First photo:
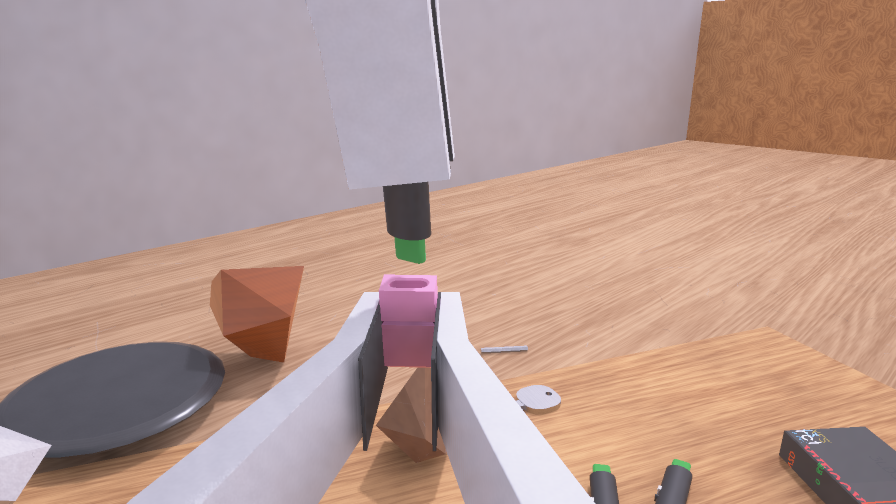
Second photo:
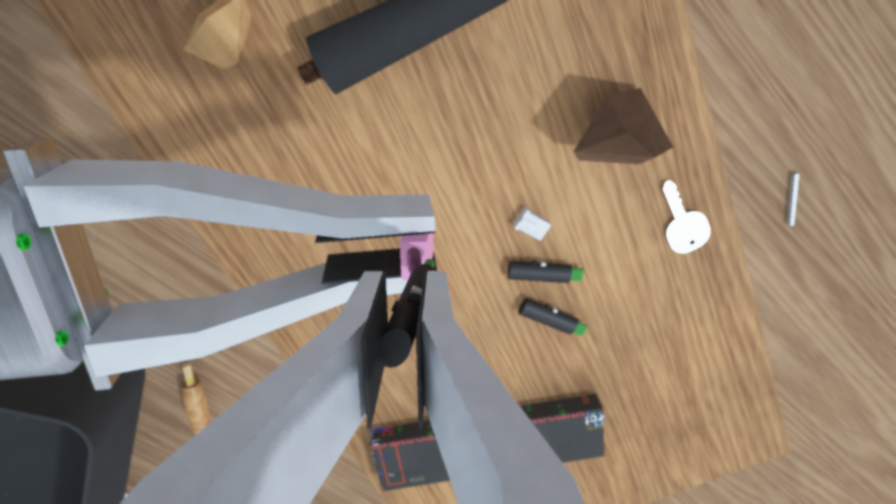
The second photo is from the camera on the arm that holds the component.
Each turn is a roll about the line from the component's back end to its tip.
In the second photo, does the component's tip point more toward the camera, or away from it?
away
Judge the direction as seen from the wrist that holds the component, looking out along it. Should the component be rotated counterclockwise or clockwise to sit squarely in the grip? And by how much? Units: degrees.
24 deg counterclockwise
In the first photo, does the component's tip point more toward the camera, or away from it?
away
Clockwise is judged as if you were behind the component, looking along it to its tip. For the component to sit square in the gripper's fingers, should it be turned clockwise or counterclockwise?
counterclockwise
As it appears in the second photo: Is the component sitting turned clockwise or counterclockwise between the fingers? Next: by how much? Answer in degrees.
24 deg clockwise
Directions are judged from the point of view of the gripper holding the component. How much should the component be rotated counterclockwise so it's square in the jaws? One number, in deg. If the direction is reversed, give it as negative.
24
